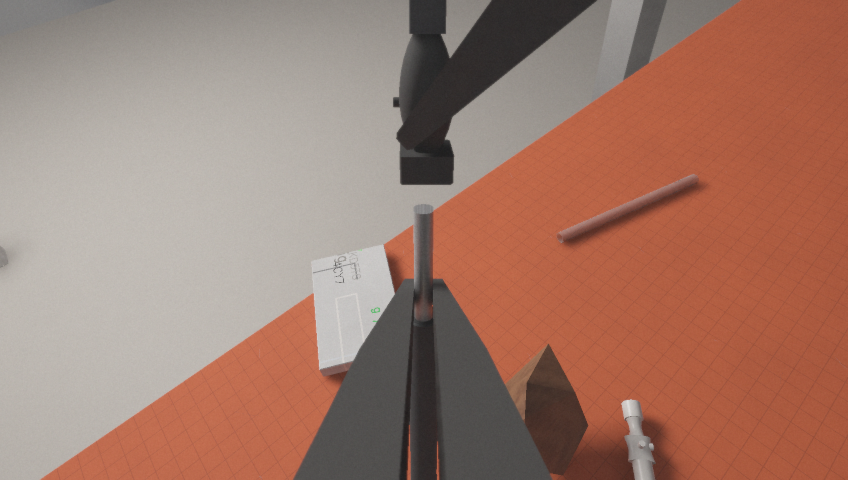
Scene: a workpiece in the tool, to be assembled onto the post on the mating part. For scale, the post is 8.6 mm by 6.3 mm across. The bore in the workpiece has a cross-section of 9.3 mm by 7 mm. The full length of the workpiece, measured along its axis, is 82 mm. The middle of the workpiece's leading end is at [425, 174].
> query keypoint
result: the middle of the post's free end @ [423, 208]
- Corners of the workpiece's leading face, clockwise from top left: [401, 165], [448, 165], [453, 185], [400, 185]
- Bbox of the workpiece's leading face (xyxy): [400, 165, 453, 185]
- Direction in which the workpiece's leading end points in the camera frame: [0.00, 0.88, 0.47]
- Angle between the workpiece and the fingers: 43°
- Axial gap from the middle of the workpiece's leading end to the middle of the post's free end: 11.7 mm
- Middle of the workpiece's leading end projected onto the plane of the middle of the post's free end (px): [425, 211]
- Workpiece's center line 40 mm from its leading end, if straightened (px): [426, 25]
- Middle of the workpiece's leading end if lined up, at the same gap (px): [423, 172]
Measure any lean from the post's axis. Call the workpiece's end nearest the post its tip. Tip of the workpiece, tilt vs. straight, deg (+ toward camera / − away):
-3°
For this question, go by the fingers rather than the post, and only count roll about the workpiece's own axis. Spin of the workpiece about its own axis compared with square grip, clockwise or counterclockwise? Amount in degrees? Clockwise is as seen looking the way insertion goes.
Counterclockwise, 17°
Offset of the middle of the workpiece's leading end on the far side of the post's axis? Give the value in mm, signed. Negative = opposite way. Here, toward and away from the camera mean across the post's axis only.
-2.3
